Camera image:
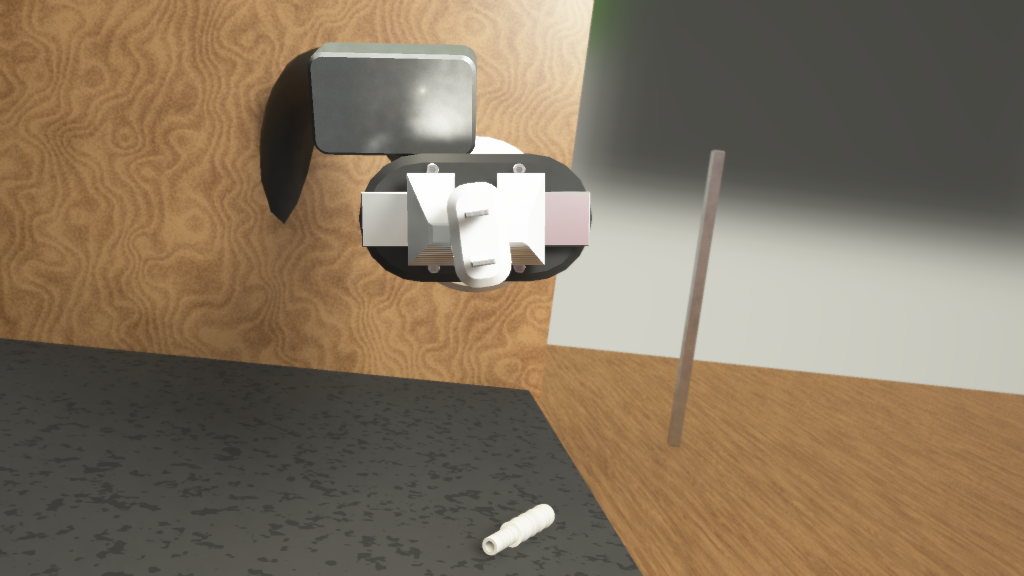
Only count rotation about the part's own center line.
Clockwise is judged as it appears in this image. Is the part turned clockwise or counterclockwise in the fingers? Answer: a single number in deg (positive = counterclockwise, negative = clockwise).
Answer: 7

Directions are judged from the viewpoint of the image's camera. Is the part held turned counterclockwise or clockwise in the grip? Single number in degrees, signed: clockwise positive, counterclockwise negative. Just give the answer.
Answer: -7

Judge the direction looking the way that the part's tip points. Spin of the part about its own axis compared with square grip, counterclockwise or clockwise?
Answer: Clockwise

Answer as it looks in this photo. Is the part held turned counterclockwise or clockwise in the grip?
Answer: Counterclockwise
